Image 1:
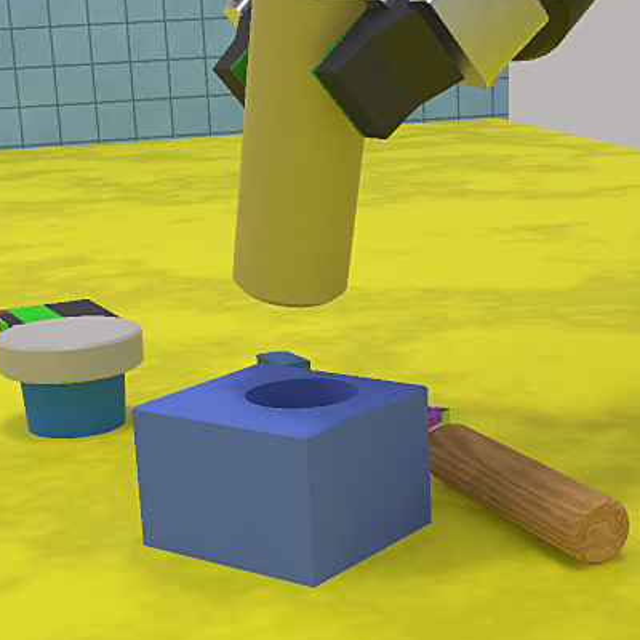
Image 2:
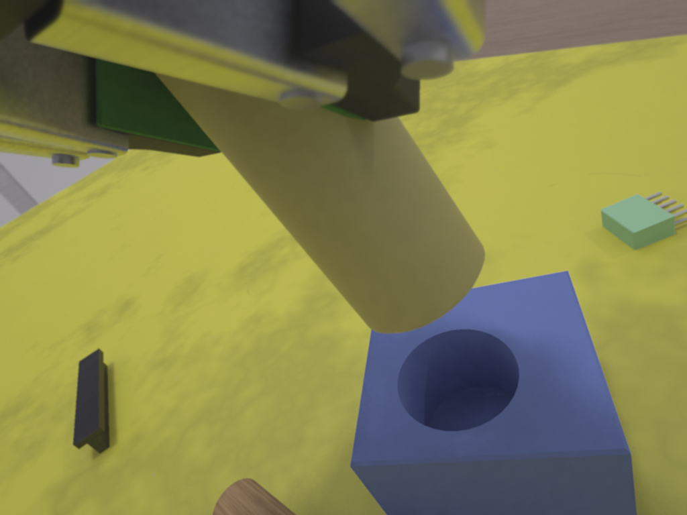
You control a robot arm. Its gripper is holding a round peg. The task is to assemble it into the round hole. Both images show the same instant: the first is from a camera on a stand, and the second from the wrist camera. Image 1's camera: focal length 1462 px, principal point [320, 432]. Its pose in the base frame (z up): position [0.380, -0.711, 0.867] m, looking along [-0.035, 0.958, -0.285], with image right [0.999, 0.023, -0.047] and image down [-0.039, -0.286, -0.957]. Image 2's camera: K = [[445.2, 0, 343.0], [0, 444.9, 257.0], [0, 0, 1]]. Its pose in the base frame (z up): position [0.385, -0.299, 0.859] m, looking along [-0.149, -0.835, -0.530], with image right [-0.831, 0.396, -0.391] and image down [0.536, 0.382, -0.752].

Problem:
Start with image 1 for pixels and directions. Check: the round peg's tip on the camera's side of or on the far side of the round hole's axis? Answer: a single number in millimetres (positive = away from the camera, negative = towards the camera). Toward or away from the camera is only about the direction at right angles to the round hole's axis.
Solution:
0
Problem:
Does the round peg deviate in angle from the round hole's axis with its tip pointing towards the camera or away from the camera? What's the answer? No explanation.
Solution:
away
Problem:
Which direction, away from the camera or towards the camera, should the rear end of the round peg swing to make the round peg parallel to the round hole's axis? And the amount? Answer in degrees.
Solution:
away, 14°
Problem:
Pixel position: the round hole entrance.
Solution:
[301, 392]
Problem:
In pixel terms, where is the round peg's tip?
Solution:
[289, 285]
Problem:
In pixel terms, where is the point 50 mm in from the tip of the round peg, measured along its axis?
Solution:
[308, 81]
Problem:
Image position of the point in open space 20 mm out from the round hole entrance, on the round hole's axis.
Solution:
[297, 313]
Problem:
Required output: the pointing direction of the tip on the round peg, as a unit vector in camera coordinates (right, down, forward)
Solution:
[-0.10, 0.86, 0.51]
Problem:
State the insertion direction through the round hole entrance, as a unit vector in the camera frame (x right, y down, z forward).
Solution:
[0.05, 0.96, 0.28]
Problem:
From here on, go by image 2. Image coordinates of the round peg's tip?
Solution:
[425, 287]
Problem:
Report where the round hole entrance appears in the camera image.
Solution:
[455, 375]
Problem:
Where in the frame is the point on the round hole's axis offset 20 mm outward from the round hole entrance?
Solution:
[430, 316]
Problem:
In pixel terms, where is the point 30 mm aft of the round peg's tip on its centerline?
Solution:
[335, 167]
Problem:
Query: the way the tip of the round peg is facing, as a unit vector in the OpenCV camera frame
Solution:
[0.59, 0.73, 0.33]
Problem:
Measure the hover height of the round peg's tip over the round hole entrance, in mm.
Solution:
27 mm
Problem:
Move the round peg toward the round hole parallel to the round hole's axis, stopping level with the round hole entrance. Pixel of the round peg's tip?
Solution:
[459, 370]
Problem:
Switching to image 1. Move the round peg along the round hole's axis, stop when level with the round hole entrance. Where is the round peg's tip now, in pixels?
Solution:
[295, 393]
